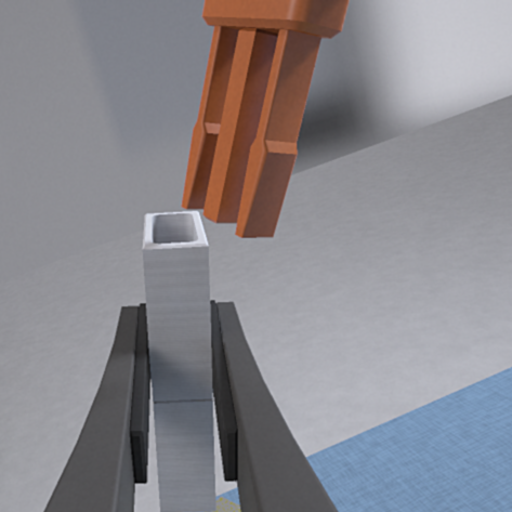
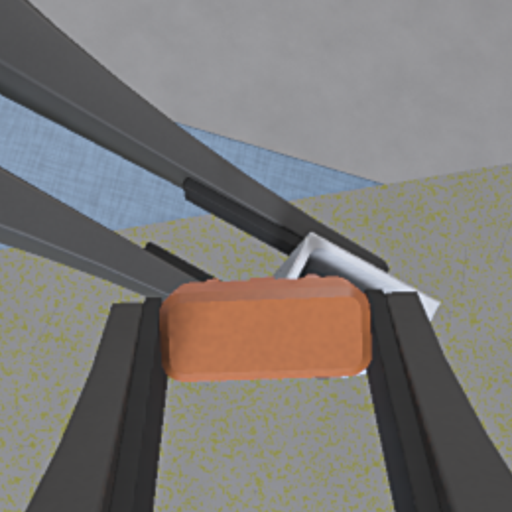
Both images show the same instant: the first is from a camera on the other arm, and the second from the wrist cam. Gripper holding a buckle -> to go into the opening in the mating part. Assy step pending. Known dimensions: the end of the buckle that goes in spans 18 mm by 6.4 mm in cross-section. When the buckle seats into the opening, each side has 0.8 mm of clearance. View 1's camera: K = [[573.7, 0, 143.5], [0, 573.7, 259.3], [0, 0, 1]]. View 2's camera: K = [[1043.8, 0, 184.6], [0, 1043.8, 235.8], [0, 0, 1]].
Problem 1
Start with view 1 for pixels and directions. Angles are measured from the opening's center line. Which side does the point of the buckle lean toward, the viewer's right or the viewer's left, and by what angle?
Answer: The viewer's left, 13°

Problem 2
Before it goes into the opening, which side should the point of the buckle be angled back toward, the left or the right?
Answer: It should be angled back toward the right.

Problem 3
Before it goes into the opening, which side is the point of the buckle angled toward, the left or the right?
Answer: It's angled toward the left.

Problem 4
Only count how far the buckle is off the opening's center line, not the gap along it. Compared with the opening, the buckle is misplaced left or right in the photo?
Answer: Right

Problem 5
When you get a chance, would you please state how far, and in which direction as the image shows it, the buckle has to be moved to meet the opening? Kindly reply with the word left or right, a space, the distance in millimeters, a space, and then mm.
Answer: left 8.8 mm

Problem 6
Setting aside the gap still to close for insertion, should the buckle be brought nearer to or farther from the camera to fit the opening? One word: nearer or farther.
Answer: farther

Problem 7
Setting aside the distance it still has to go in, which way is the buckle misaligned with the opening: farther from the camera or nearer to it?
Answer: Nearer

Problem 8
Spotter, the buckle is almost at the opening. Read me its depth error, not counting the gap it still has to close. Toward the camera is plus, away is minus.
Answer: +12.5 mm
